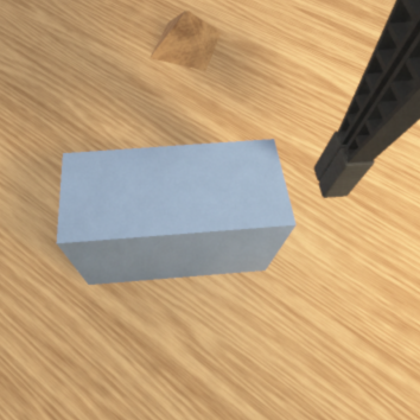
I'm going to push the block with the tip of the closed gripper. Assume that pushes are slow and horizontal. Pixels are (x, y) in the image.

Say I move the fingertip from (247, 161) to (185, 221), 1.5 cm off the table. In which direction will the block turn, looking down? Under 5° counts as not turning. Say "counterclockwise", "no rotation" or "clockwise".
clockwise
